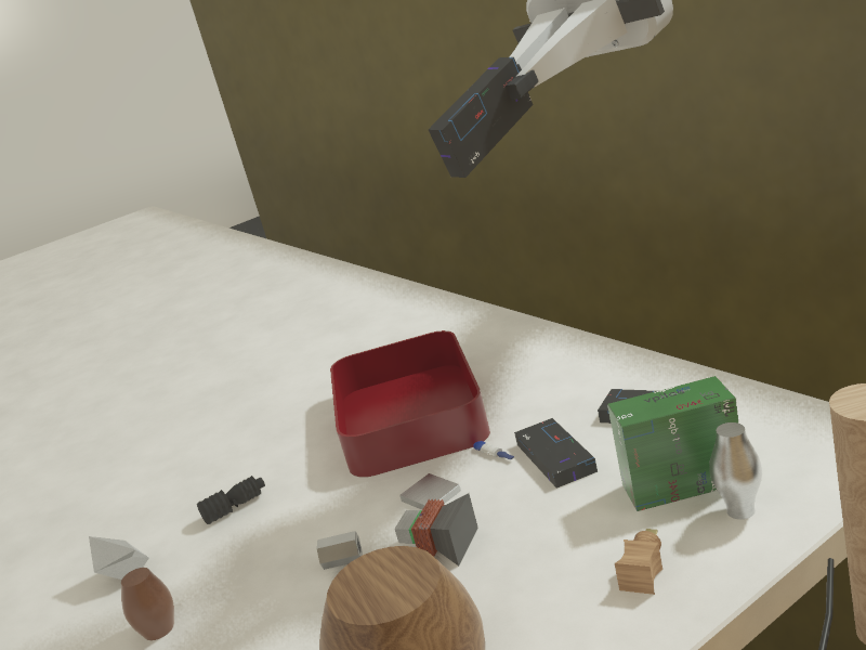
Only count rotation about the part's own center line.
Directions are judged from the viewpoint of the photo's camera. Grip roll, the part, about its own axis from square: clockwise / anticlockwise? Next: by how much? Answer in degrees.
clockwise, 8 deg
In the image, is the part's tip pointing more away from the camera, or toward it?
toward
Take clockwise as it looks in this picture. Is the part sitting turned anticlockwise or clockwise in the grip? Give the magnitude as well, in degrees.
clockwise, 8 deg
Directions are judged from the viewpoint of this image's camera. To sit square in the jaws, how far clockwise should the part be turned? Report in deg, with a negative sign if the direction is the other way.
-8
